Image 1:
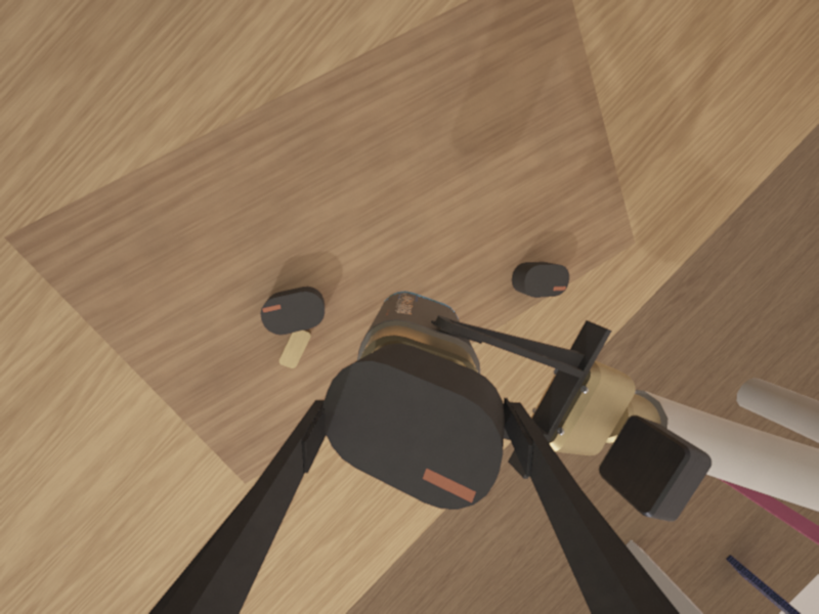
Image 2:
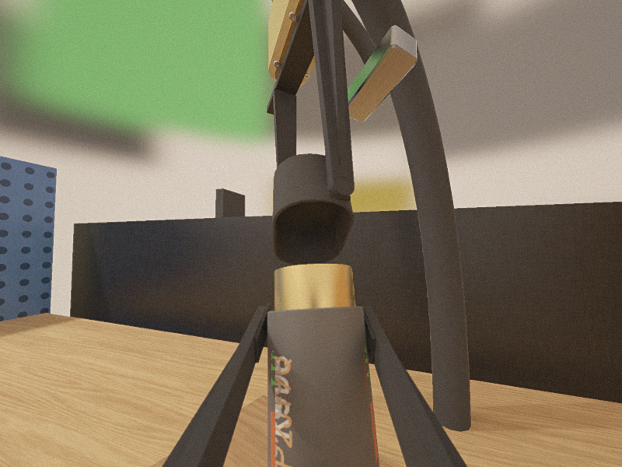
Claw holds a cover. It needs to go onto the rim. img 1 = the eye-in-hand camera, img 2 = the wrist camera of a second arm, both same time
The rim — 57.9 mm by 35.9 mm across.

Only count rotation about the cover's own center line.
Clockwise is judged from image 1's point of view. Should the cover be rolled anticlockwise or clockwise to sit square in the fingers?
Anticlockwise
